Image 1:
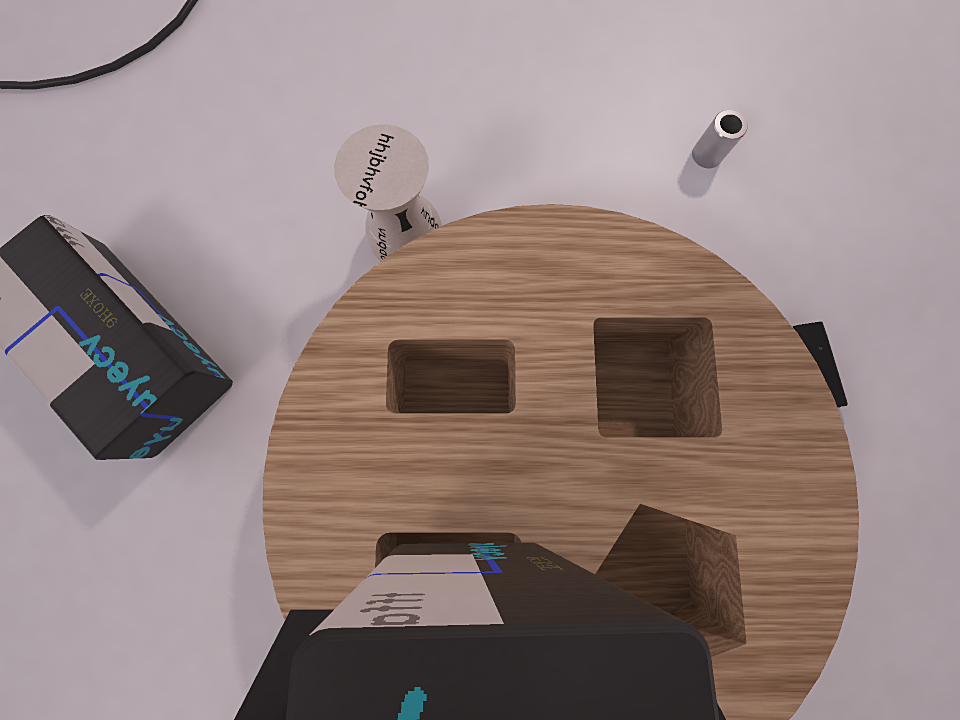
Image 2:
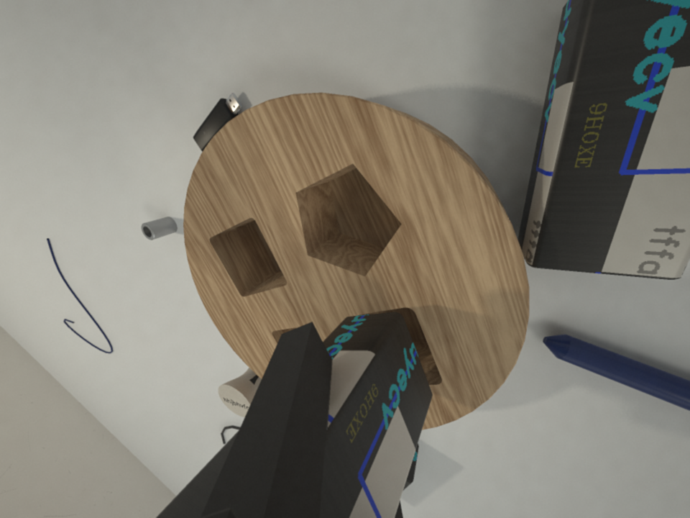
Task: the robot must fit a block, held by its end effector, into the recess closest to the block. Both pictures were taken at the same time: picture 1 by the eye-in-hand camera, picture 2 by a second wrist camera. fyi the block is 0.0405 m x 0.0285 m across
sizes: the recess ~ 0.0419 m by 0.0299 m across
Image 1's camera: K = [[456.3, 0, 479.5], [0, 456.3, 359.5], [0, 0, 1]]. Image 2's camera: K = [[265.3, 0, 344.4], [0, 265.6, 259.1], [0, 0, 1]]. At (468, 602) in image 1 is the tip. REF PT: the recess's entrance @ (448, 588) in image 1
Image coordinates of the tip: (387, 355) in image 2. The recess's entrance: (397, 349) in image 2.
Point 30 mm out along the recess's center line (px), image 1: (439, 631)
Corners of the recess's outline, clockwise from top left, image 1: (376, 532), (522, 532), (524, 646), (371, 646)
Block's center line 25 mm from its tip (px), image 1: (473, 628)
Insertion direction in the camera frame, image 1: [0.00, 0.18, 0.98]
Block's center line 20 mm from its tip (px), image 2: (366, 390)
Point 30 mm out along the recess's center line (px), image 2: (378, 404)
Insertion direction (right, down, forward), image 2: [0.39, -0.39, 0.83]
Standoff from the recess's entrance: 10.6 mm
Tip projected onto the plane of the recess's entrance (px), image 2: (393, 339)
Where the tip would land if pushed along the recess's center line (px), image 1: (469, 589)

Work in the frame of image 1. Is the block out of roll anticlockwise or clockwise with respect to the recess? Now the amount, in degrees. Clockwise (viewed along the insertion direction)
0 degrees

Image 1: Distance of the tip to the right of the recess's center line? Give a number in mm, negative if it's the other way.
5.7

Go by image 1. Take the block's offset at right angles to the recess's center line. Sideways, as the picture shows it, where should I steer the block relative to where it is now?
Further left

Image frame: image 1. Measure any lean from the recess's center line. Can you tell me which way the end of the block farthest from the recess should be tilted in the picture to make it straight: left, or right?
Left

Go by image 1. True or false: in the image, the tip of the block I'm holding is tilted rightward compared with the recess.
False

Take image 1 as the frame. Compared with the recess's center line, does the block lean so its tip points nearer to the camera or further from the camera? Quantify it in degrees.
6 degrees further

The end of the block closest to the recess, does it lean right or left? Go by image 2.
It leans right.
